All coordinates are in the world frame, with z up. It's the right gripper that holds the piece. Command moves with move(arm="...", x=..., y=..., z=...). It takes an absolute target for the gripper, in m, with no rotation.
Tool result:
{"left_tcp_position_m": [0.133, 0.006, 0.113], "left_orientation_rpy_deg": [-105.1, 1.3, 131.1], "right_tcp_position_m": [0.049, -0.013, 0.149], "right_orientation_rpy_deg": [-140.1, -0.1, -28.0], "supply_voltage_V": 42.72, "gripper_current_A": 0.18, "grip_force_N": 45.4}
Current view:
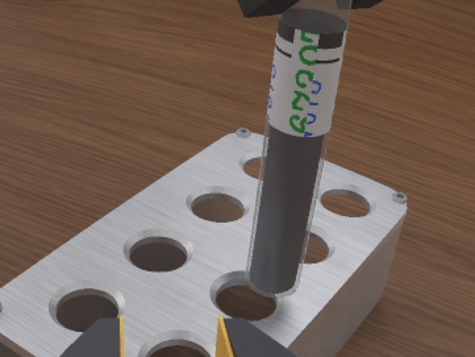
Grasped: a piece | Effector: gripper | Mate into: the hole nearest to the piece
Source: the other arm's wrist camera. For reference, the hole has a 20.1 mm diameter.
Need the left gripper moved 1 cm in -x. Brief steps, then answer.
Now at [0.133, 0.006, 0.113]
Move by [-0.010, 0.000, 0.000]
x: 0.133 - 0.010 = 0.123
y: 0.006 + 0.000 = 0.006
z: 0.113 + 0.000 = 0.113
Answer: move(arm="left", x=0.123, y=0.006, z=0.113)
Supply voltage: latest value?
42.72 V
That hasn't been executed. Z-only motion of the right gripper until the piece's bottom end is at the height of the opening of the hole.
move(arm="right", x=0.049, y=-0.013, z=0.142)
